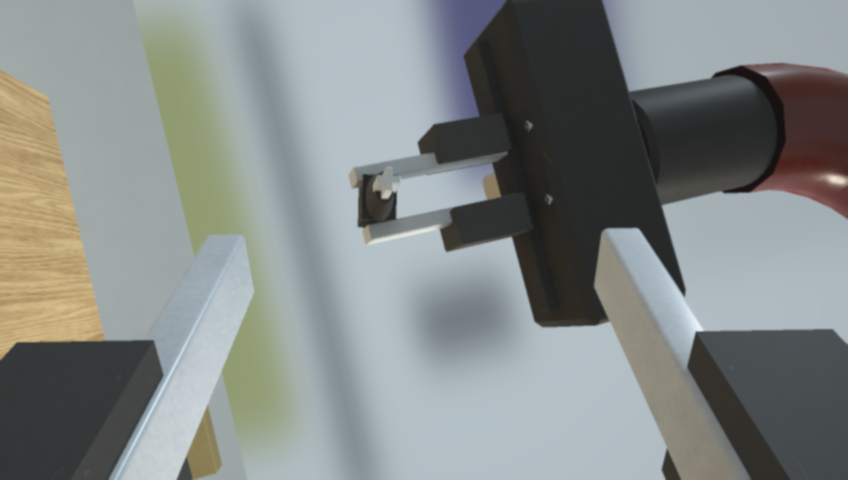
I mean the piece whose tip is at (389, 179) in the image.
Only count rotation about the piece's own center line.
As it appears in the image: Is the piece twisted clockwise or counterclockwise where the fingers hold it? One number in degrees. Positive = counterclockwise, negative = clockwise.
-15
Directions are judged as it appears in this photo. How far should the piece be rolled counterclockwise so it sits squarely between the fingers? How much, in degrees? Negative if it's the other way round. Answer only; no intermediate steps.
15
